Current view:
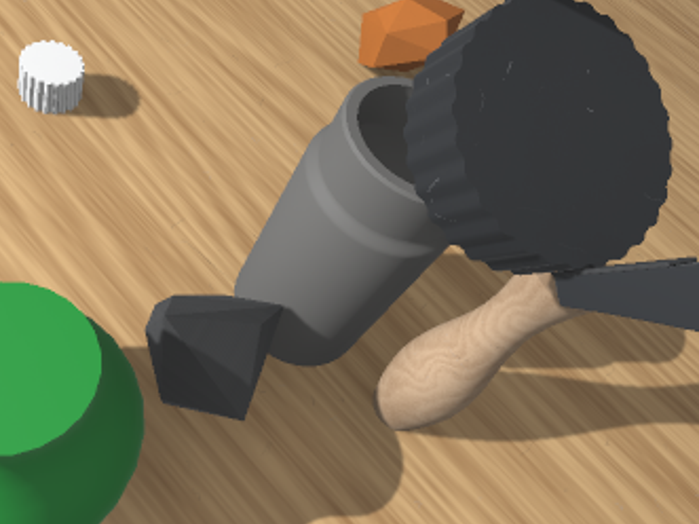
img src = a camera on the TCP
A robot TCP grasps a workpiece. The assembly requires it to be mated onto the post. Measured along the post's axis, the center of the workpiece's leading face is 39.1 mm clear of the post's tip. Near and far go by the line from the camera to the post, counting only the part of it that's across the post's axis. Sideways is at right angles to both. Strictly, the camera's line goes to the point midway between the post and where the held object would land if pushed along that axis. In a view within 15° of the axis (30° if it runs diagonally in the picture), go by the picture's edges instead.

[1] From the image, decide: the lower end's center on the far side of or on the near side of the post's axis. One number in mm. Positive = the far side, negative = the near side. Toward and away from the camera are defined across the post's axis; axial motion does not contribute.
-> -33.2

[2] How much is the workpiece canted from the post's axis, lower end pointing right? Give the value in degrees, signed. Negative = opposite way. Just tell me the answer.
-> -18.6

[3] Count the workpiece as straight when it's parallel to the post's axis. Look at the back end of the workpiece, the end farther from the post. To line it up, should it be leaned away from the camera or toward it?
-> Away

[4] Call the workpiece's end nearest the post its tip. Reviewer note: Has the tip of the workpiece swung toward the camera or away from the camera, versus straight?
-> The tip has swung 18.0° away from the camera.
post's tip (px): (421, 135)
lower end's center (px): (513, 147)
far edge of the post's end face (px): (453, 99)
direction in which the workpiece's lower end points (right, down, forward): [-0.37, 0.12, 0.92]
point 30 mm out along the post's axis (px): (473, 64)
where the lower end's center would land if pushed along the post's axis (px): (430, 238)
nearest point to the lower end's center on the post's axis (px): (491, 39)
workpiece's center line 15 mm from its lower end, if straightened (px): (554, 103)
